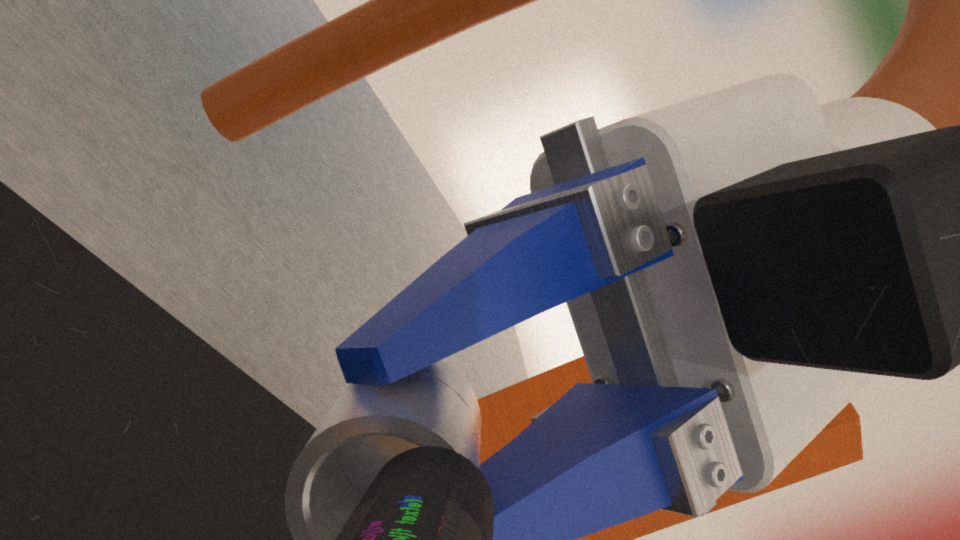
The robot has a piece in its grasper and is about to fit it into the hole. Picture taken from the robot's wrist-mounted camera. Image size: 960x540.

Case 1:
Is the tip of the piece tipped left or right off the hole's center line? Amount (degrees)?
Right, 4°

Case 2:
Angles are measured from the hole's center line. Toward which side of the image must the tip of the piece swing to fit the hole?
Left

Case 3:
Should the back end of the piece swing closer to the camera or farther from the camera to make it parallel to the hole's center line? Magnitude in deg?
Farther, 7°

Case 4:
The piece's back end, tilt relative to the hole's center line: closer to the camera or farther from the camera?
Closer

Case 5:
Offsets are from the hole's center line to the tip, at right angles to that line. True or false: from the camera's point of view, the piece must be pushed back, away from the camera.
True

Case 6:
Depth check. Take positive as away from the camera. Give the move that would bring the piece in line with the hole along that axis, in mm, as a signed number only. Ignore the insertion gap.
+2.4

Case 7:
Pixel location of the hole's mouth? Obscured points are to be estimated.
(380, 506)

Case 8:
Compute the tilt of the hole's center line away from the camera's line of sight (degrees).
30°

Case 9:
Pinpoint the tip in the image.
(430, 509)

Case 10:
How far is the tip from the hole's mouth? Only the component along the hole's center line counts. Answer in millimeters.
1.3 mm

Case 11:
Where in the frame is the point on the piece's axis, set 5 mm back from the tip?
(426, 523)

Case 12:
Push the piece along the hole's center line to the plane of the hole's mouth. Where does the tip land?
(431, 504)

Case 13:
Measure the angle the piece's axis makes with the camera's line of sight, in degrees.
22°

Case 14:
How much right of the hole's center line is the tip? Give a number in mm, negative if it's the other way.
7.1

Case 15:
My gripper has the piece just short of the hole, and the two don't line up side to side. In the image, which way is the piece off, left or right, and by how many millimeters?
Right, 7.1 mm

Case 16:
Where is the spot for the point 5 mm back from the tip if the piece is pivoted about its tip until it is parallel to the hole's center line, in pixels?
(427, 528)
